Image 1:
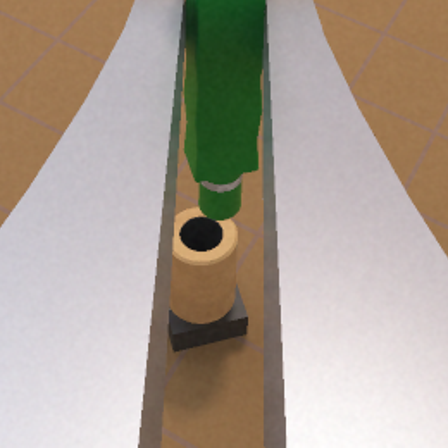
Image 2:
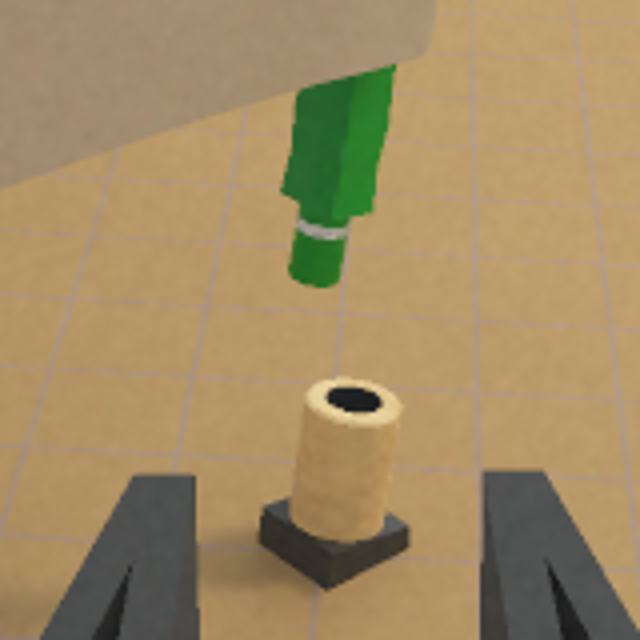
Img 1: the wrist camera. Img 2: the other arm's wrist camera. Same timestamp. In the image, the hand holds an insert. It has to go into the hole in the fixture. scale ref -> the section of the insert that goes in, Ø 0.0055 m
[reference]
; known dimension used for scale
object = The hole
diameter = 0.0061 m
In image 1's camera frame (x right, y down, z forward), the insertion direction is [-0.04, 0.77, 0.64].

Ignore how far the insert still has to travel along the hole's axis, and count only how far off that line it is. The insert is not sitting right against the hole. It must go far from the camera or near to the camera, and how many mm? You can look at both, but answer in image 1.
Far from the camera, by 8.4 mm.
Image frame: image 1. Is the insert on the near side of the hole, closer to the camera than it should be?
Yes
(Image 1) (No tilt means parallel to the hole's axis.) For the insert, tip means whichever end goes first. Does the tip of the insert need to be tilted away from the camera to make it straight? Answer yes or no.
yes
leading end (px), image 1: [219, 204]
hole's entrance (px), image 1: [201, 233]
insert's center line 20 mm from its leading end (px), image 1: [222, 88]
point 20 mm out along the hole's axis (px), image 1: [202, 137]
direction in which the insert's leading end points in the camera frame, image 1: [-0.04, 0.79, 0.61]
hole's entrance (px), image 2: [354, 399]
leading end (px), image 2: [313, 276]
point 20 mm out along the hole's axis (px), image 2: [379, 230]
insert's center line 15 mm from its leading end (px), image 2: [337, 141]
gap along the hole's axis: 16.5 mm
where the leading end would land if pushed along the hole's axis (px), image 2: [294, 418]
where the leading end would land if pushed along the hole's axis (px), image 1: [217, 282]
